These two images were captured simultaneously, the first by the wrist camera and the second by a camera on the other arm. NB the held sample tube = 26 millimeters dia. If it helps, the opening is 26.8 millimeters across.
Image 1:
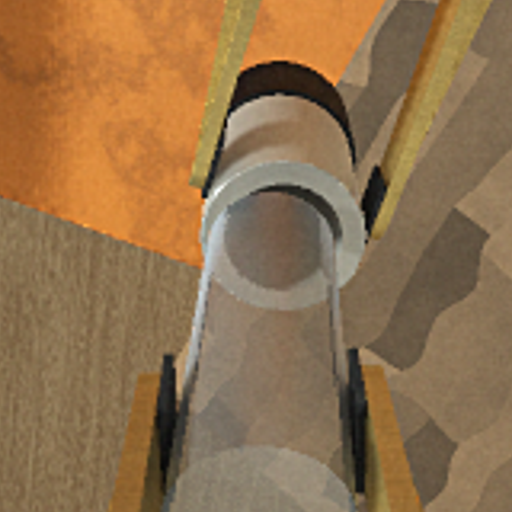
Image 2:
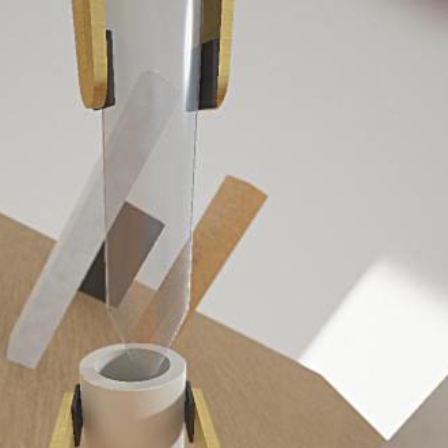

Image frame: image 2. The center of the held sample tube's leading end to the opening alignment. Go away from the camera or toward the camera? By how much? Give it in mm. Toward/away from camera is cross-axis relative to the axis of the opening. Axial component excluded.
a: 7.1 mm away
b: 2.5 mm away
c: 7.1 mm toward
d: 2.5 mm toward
a
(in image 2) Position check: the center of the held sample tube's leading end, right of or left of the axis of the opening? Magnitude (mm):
Right, 4.9 mm
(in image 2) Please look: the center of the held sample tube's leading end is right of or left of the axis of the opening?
Right
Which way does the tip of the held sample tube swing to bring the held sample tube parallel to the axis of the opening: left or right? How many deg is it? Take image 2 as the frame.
Right, 1°
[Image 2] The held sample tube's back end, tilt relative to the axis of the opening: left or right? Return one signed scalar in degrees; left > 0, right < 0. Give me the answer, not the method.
-1
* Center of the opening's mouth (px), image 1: (283, 238)
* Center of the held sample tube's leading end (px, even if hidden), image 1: (273, 205)
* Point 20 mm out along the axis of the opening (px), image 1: (285, 278)
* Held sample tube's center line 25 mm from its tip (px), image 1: (270, 254)
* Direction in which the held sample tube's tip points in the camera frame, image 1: [-0.05, -0.44, 0.90]
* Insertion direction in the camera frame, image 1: [-0.07, -0.44, 0.90]
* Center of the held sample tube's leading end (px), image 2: (147, 372)
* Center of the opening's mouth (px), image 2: (132, 363)
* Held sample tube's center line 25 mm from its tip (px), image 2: (147, 301)
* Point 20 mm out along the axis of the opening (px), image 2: (131, 310)
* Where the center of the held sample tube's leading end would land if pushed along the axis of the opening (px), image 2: (147, 372)
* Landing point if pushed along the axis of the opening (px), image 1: (273, 205)
